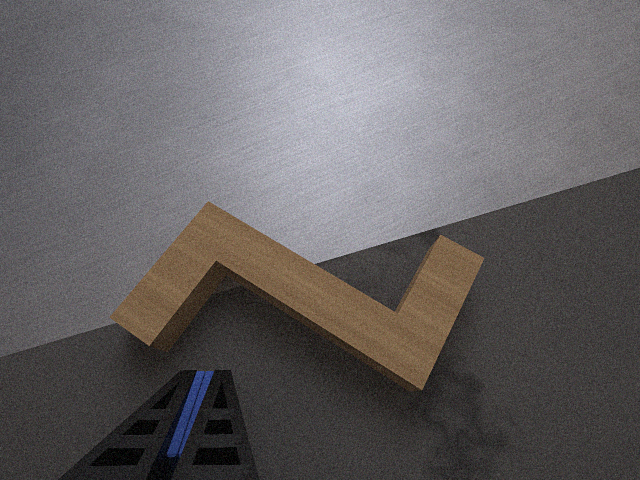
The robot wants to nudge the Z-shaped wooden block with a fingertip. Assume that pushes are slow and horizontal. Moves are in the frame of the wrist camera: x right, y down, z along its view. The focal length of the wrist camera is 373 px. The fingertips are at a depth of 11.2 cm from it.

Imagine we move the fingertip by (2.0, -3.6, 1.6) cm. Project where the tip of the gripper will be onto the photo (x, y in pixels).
(279, 259)

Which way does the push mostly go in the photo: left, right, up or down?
up

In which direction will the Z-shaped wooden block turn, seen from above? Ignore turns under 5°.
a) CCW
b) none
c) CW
c
